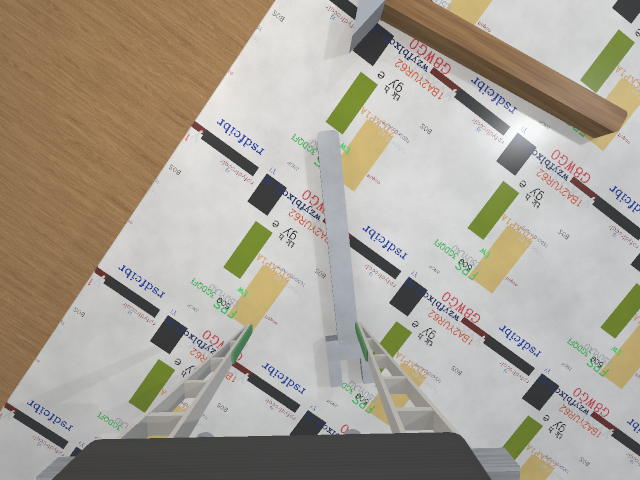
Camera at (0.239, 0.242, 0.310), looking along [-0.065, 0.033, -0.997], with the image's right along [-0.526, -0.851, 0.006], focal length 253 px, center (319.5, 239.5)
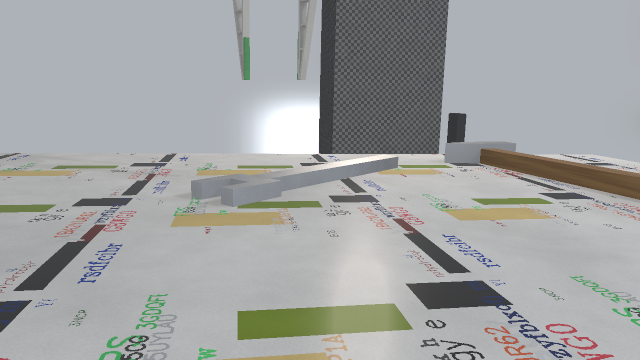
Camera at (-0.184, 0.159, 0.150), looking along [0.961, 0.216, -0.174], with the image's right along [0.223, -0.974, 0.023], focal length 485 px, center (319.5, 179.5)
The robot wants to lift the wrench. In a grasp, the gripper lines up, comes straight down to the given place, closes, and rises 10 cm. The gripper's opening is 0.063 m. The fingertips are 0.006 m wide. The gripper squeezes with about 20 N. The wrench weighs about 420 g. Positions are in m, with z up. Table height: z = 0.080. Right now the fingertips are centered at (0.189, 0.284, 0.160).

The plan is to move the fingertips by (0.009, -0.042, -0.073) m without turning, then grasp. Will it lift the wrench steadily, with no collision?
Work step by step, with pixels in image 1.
Open fingertips: (307, 261) and (378, 260)
Their height above the table: 0.007 m
Way in: clear.
The fingers overlap it by 0.004 m from their tips.
Width at the pads: 0.019 m
Once gripped, the pads press on it about 5° from head-on.
Weight: about 420 g
Center of mass: (341, 273), 0.011 m horizontally from the middle of where it's gripped
The pads can hold that.
Answer: Yes.

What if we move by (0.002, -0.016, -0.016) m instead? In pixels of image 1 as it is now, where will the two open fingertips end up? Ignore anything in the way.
(277, 303) and (370, 301)

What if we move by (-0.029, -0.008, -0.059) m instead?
(296, 322) and (370, 321)
